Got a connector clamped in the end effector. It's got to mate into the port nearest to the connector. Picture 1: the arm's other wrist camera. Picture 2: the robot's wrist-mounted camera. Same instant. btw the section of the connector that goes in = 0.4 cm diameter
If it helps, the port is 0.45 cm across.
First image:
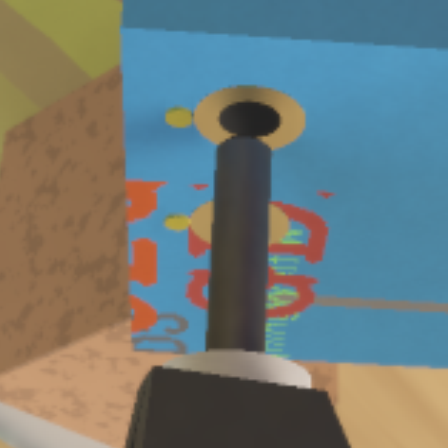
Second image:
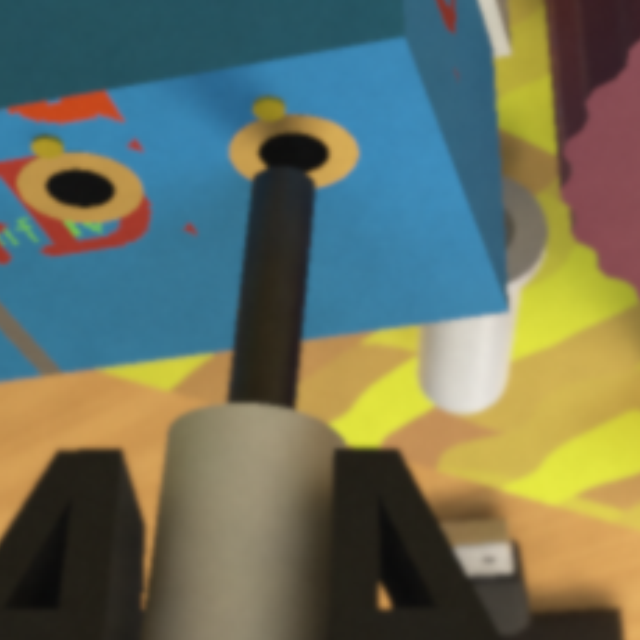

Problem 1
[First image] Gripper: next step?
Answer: Swing the connector's rear end 4° toward the viewer, pivoting on its tip. Then guide it straight in.
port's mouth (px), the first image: (250, 119)
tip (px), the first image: (244, 144)
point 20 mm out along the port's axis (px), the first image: (239, 369)
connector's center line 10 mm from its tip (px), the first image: (238, 270)
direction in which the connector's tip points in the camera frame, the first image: [0.03, -0.90, 0.43]
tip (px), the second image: (284, 176)
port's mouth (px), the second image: (293, 153)
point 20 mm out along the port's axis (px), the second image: (289, 442)
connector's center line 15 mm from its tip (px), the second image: (262, 395)
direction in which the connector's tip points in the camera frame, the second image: [0.07, -0.87, 0.48]
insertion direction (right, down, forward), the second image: [0.00, -0.86, 0.51]
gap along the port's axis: 1.9 mm
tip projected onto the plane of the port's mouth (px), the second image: (285, 151)
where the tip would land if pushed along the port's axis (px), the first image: (245, 122)
